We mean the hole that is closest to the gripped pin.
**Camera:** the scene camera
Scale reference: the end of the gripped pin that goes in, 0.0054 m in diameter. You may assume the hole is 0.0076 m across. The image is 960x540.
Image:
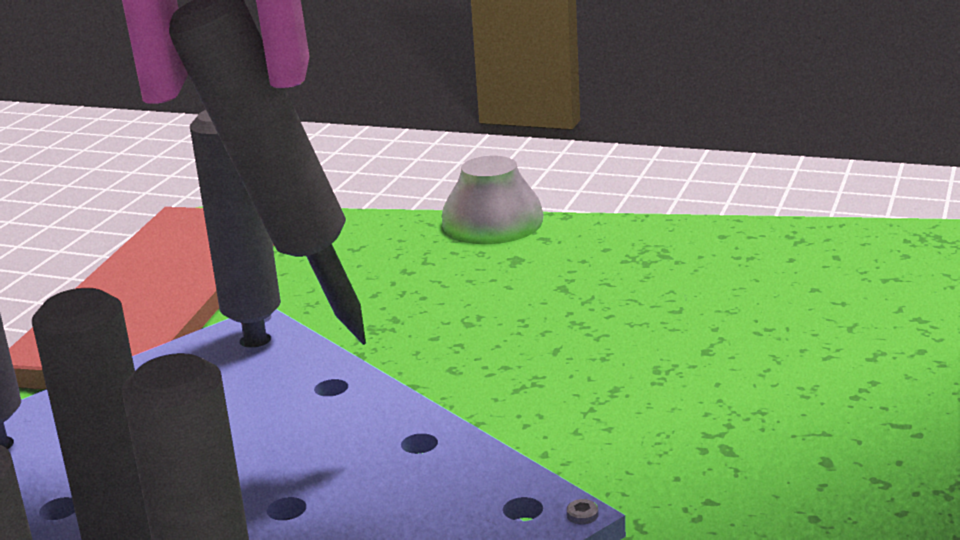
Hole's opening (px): (419, 443)
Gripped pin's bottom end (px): (364, 343)
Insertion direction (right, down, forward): [0.06, 0.90, 0.43]
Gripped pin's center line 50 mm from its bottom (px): (254, 117)
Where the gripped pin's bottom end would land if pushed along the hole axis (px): (376, 449)
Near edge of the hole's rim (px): (420, 453)
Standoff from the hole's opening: 24.1 mm
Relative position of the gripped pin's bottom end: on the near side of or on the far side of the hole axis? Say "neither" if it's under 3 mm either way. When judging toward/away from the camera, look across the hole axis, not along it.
neither
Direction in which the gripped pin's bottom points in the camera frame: [0.35, 0.83, 0.44]
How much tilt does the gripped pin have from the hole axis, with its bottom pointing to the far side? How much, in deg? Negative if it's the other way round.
0
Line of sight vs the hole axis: 58°
